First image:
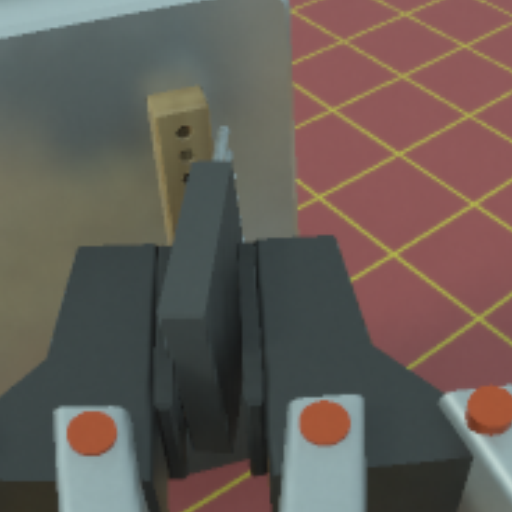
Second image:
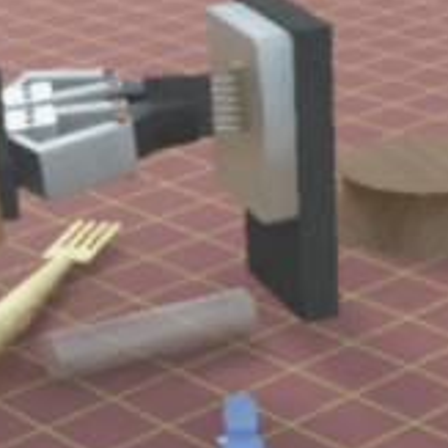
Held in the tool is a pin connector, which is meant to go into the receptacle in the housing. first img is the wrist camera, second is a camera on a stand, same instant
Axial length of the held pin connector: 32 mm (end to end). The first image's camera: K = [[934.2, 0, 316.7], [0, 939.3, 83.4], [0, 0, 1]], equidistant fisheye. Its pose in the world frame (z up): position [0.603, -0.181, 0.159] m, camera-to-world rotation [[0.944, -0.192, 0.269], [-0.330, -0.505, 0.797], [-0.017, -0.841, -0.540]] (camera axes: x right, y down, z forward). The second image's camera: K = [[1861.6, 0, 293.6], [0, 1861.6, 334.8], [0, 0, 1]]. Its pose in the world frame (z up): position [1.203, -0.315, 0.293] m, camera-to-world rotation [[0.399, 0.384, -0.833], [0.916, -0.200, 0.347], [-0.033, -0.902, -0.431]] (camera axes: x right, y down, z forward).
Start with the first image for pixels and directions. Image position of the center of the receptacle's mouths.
(191, 190)

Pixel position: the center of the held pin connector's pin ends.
(232, 187)

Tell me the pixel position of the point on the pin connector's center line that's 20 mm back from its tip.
(212, 302)

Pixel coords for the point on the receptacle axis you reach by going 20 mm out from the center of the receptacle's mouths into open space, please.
(233, 300)

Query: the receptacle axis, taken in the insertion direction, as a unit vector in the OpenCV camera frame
[-0.33, -0.51, 0.80]

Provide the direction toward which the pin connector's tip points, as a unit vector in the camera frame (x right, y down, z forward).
[0.04, -0.54, 0.84]

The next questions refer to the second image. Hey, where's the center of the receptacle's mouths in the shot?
(233, 98)

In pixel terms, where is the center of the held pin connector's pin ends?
(237, 104)

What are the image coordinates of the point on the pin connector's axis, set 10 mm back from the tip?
(209, 105)

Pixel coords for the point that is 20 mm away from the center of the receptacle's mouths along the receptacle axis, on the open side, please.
(180, 107)

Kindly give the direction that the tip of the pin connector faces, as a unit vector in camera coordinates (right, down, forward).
[1.00, -0.05, 0.02]

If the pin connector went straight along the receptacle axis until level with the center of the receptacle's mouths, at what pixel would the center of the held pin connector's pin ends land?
(239, 103)

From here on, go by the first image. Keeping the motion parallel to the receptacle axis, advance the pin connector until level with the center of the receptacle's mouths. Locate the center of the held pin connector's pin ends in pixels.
(231, 184)

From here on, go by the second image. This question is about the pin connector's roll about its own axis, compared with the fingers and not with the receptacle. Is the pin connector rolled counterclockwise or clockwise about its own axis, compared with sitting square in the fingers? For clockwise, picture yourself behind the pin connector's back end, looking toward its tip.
counterclockwise

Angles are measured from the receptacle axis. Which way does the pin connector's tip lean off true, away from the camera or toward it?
Toward

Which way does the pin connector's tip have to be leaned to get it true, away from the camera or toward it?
Away

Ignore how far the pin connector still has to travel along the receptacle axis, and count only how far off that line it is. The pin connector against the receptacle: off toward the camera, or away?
toward the camera

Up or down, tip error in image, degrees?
Down 7°

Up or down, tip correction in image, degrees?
Up 7°
